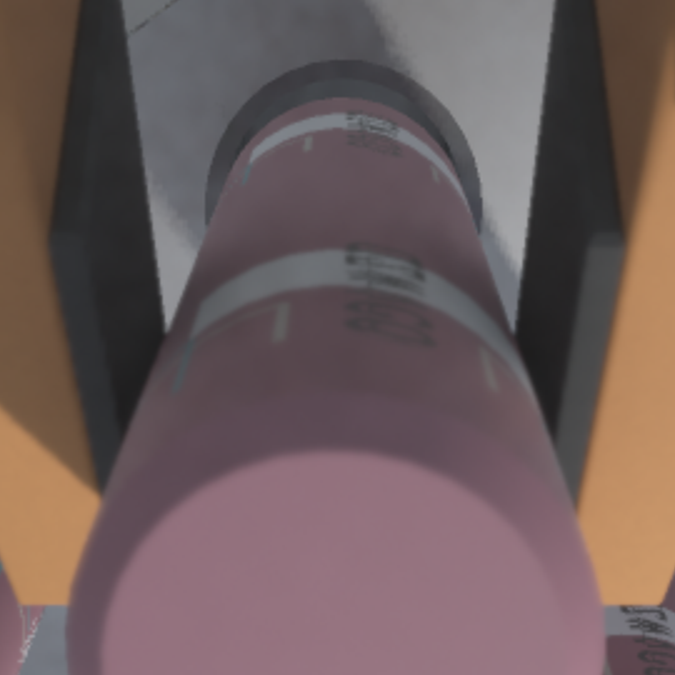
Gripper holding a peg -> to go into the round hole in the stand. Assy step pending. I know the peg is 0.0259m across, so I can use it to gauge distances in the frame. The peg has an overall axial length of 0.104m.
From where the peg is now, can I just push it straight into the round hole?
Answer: Yes. It's lined up and straight, so push it straight in.
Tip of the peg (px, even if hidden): [343, 233]
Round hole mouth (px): [343, 215]
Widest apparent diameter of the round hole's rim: 257 px
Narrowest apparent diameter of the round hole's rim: 240 px
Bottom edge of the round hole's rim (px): [343, 338]
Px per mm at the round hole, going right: 9.2
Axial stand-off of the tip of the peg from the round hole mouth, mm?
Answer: Unclear from nearly end-on: about 0 to 20 mm. A look from the side would help.
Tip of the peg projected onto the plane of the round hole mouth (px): [343, 215]
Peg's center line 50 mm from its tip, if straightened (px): [340, 365]
